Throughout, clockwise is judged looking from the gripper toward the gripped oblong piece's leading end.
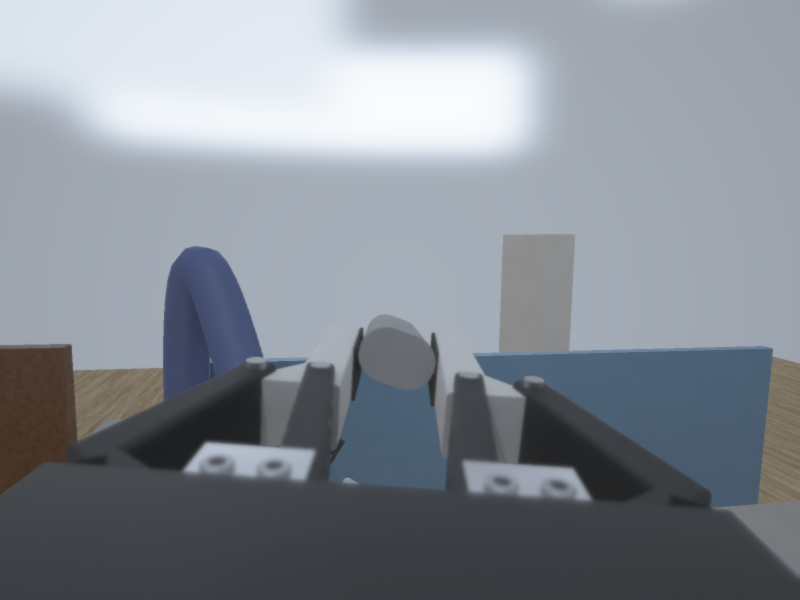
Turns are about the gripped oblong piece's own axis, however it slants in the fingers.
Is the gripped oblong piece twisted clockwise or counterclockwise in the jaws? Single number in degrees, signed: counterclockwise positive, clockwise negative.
-16
